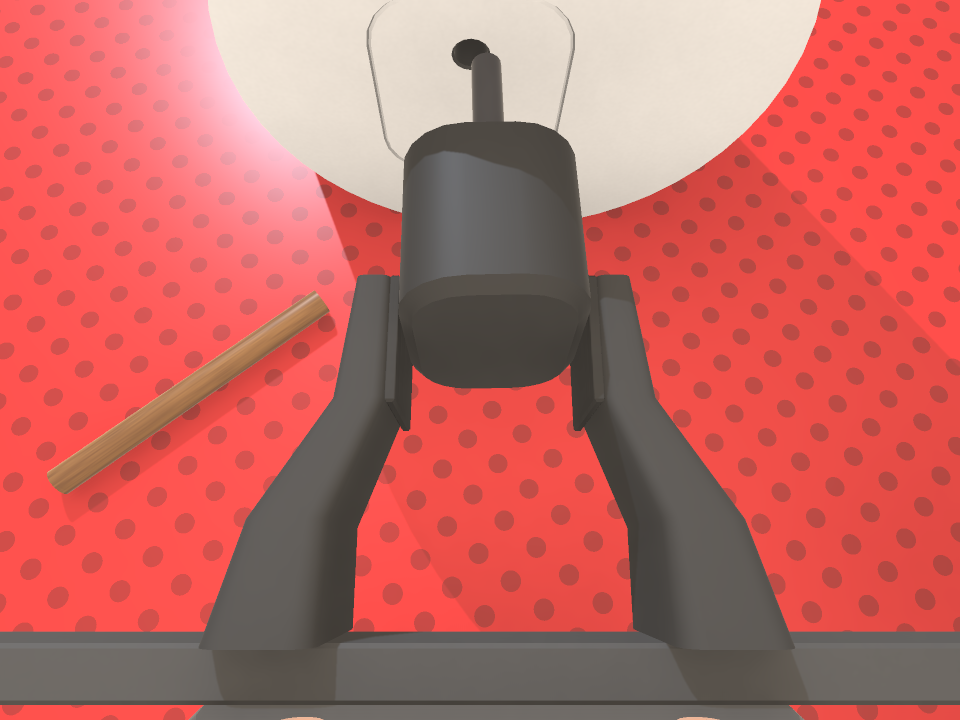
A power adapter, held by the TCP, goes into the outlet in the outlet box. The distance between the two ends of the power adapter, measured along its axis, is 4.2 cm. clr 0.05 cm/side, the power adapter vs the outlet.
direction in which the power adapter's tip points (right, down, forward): [-0.02, -0.91, 0.41]
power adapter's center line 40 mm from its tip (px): x=493, y=337
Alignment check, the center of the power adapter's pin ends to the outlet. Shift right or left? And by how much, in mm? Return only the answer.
left, 3 mm
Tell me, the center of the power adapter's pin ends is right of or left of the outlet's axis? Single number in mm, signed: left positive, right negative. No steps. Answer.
-3
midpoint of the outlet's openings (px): x=470, y=98
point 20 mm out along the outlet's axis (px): x=470, y=197
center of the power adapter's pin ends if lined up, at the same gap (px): x=470, y=137
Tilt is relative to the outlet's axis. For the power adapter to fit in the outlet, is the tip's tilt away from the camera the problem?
Yes
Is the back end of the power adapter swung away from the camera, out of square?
No
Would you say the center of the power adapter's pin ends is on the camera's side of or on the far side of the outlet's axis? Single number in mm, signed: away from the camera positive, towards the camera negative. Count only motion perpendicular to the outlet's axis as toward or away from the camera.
-6
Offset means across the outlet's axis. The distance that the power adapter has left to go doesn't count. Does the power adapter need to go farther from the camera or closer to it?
Farther from the camera, by 6 mm.
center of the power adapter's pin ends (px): x=485, y=113
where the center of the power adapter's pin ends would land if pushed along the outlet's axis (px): x=485, y=72
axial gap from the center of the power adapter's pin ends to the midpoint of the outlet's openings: 8 mm
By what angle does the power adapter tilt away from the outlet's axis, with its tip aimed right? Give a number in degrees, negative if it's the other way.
-1
